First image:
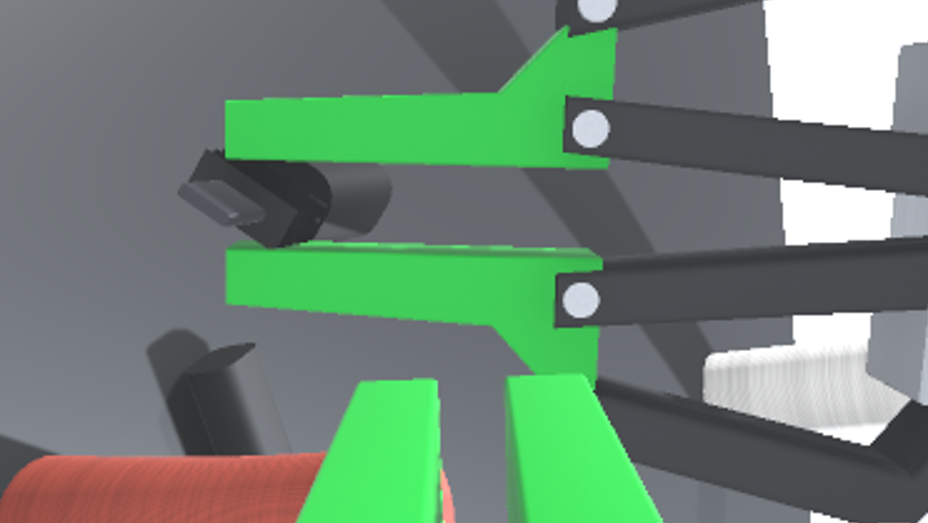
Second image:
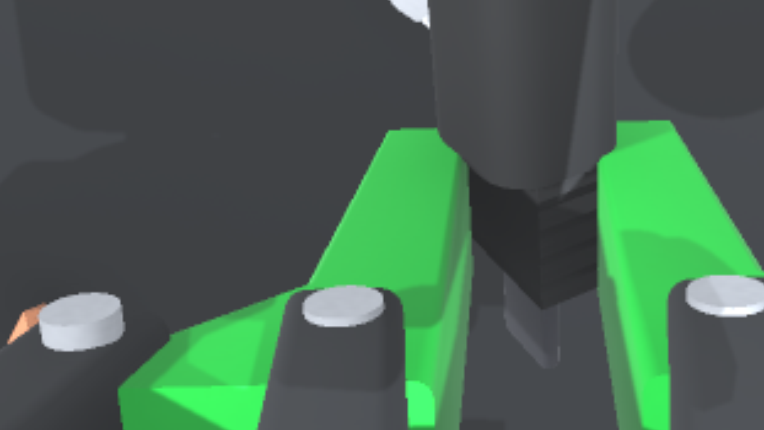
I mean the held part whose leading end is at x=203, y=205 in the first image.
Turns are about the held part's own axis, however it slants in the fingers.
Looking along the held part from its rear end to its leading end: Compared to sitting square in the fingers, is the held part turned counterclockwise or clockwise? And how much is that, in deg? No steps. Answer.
counterclockwise, 30°
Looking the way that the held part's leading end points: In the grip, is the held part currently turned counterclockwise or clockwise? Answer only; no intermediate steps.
counterclockwise
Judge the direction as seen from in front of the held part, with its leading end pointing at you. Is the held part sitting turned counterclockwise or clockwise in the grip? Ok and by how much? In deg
clockwise, 30°
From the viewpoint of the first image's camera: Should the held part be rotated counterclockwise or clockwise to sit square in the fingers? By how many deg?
counterclockwise, 30°
